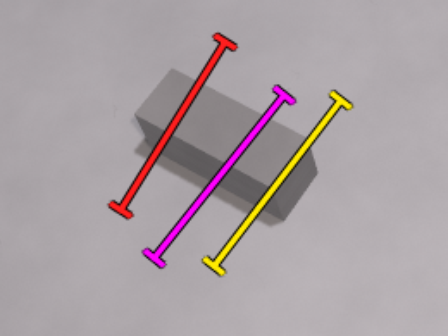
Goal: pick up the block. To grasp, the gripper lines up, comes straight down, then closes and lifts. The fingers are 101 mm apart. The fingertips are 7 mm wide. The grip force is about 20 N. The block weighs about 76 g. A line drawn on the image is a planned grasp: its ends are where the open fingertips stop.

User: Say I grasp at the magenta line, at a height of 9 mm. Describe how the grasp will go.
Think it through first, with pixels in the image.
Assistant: Open fingertips: (154, 258) and (284, 95)
Way in: clear.
The fingers overlap it by 27 mm from their tips.
Width at the pads: 29 mm
Once gripped, the pads press on it head-on.
Weight: about 76 g
Center of mass: (227, 143), 3 mm horizontally from the middle of where it's gripped
The pads can hold that.
Answer: It's held firmly, and lifts cleanly.
